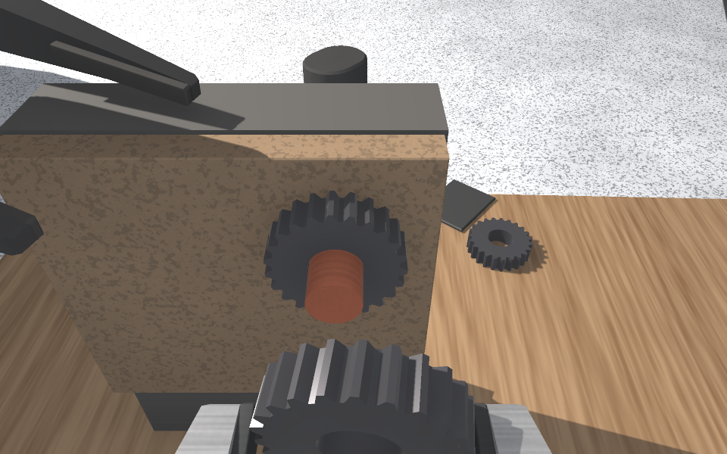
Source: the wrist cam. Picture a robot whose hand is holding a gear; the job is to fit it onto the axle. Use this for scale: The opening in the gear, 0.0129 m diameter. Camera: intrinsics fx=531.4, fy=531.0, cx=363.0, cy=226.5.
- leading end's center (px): (367, 397)
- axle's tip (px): (333, 305)
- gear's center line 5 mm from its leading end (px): (363, 429)
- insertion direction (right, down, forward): [0.00, -0.66, 0.75]
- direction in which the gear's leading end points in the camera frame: [0.13, -0.71, 0.70]
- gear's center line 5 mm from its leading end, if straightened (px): (367, 428)
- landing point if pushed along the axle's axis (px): (366, 264)
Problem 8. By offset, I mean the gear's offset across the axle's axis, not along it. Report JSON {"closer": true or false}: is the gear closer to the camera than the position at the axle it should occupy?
{"closer": true}
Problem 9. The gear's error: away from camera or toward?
Toward the camera.
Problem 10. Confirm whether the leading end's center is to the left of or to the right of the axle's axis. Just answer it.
right
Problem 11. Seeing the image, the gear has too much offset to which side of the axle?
The right
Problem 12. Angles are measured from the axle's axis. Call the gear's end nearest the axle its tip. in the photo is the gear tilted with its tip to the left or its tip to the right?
right
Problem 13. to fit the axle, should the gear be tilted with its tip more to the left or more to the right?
left
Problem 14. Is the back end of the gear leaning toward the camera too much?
No
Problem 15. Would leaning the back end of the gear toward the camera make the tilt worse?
No
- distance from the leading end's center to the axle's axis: 13.9 mm
